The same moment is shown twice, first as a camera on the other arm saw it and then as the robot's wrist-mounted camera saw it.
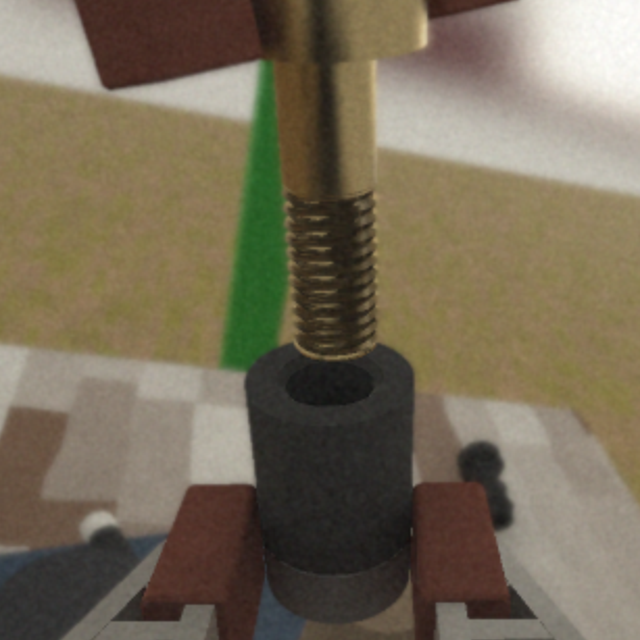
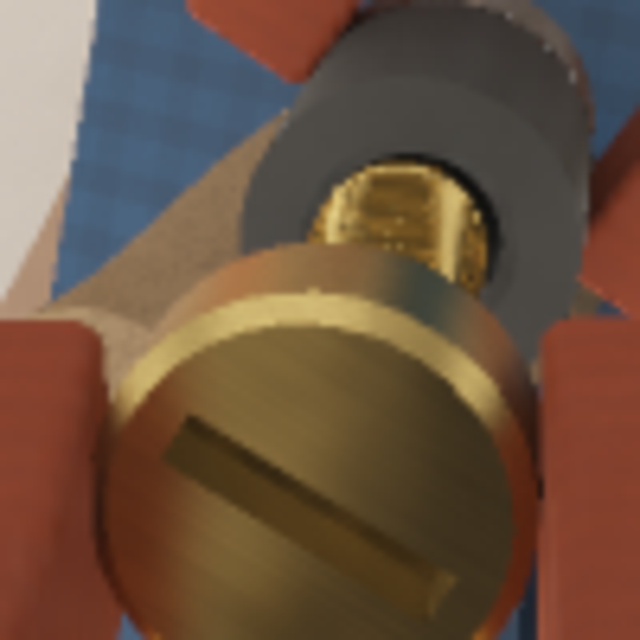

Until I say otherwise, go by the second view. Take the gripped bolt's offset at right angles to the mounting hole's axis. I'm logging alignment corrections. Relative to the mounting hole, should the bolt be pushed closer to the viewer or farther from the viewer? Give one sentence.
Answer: It should be pushed farther from the viewer.
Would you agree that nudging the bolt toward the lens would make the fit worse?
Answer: Yes
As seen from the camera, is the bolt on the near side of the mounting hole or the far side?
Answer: near
